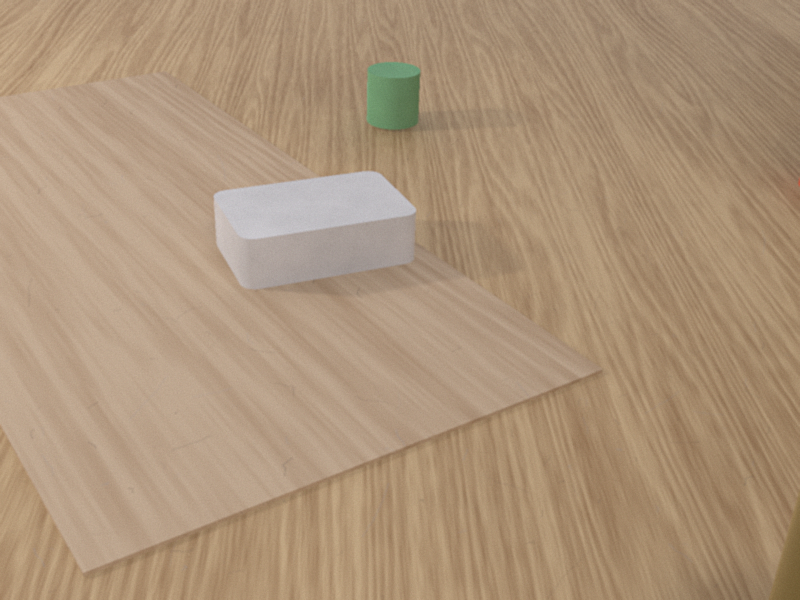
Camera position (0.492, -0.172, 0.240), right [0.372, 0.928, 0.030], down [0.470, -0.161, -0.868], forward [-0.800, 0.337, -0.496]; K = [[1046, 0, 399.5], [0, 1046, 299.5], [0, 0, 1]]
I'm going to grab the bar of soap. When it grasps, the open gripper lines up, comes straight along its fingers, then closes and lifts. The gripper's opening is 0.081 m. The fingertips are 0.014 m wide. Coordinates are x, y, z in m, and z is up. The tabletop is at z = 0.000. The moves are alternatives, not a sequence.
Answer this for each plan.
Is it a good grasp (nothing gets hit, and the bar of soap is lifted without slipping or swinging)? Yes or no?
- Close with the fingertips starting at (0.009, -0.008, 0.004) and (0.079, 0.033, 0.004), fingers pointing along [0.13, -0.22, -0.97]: No
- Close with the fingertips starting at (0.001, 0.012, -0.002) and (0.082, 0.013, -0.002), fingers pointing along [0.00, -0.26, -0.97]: No
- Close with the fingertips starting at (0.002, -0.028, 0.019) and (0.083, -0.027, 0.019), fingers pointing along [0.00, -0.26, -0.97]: Yes
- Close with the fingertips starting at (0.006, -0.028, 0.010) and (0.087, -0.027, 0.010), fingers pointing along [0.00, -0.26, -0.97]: Yes
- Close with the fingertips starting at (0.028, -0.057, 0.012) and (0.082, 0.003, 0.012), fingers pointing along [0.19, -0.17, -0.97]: No
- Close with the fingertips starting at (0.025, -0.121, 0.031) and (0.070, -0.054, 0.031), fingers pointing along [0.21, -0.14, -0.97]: No
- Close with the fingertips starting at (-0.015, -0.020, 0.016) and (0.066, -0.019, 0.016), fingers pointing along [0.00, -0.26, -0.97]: No
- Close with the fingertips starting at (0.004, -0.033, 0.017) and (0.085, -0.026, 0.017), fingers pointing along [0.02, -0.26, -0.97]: Yes
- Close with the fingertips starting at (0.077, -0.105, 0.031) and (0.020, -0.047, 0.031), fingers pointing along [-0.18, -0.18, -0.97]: No
